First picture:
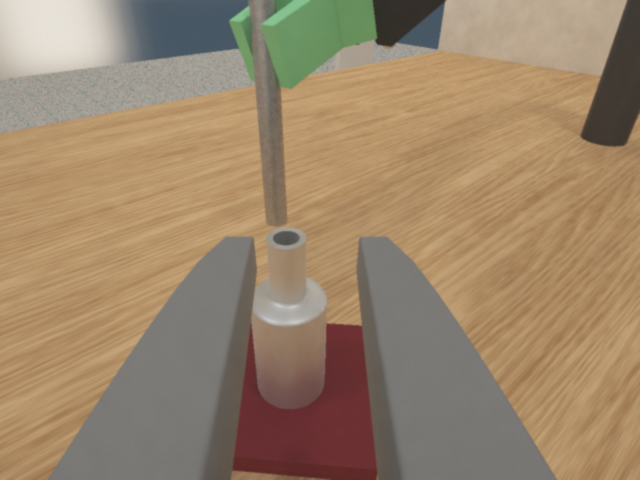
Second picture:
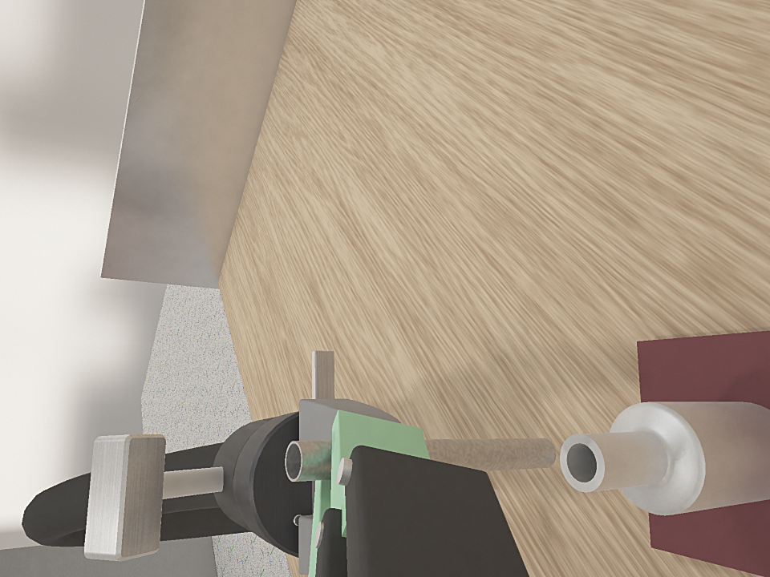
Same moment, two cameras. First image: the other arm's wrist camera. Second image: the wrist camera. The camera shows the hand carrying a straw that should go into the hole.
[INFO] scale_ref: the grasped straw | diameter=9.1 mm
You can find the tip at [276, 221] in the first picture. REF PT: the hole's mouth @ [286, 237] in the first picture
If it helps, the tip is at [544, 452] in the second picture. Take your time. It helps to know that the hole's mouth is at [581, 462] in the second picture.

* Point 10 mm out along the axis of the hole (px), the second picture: [558, 464]
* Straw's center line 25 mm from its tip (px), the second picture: [486, 454]
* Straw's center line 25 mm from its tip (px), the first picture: [273, 164]
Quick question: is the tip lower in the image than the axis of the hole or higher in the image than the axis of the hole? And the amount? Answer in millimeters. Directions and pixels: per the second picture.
4 mm higher
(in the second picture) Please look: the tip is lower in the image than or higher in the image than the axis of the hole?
Higher
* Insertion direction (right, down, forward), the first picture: [0.00, 0.84, 0.54]
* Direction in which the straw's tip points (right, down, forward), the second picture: [0.83, 0.13, 0.55]
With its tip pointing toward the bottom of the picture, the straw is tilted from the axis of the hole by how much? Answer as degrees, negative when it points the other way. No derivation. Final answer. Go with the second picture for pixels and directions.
+1
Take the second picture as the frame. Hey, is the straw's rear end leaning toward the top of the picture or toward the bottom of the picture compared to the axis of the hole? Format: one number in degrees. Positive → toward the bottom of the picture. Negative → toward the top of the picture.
-1
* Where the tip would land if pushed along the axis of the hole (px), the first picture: [277, 243]
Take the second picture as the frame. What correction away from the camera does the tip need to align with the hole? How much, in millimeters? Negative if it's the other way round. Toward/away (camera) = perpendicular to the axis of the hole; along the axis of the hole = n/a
-4
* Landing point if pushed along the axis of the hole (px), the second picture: [569, 451]
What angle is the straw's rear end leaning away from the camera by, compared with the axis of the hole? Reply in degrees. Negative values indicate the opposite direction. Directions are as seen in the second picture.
-4
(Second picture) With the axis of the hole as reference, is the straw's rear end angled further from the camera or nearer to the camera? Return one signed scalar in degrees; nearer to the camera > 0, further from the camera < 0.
+4
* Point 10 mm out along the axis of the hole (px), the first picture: [285, 218]
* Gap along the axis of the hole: 11 mm
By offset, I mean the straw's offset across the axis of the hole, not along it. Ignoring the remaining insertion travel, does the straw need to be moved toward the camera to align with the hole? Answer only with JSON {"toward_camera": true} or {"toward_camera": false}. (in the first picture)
{"toward_camera": false}
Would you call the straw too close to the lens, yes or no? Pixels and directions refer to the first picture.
Yes
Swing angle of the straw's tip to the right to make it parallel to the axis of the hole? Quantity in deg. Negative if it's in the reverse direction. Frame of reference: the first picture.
-1
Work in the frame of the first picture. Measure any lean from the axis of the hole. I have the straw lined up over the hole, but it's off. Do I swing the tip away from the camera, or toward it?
Away from the camera.
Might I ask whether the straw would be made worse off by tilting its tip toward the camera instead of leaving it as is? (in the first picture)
Yes
